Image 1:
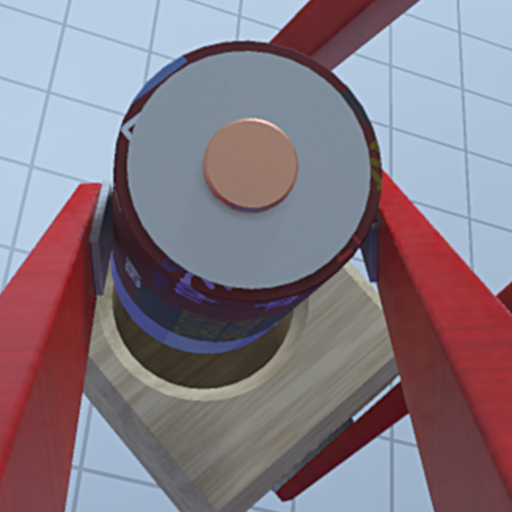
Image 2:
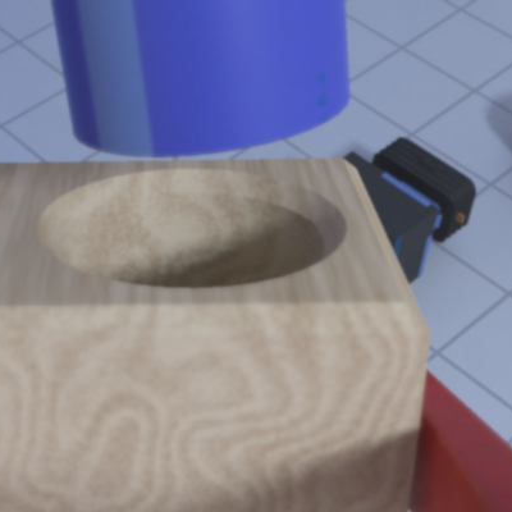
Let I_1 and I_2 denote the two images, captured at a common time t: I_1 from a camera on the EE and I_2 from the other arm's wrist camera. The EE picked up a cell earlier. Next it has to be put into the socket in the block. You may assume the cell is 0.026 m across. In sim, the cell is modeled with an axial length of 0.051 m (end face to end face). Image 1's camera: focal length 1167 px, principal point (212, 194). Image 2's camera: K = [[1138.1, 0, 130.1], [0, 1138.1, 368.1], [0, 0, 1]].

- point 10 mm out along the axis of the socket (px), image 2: (191, 124)
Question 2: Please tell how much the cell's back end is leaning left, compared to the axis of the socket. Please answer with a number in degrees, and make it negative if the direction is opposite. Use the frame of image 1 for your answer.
-4
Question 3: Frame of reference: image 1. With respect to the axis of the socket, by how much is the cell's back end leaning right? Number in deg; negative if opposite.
4
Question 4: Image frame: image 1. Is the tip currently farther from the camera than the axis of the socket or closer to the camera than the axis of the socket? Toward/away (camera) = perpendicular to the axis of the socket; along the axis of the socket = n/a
farther
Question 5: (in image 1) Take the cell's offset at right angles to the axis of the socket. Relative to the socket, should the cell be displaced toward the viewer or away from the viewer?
Toward the viewer
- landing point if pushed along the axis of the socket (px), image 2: (208, 226)
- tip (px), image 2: (209, 114)
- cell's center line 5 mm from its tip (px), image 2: (204, 61)
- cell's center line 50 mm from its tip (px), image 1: (249, 167)
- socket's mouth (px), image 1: (203, 295)
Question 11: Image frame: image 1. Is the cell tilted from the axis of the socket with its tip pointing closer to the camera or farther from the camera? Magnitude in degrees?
farther, 6°
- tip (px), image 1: (205, 258)
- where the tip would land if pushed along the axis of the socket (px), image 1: (203, 280)
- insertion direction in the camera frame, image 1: [-0.04, 0.34, 0.94]
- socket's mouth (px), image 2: (190, 221)
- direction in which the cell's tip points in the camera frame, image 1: [-0.09, 0.23, 0.97]
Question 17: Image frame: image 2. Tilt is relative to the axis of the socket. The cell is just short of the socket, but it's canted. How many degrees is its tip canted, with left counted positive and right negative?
-7°
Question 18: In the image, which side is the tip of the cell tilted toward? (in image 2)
Right
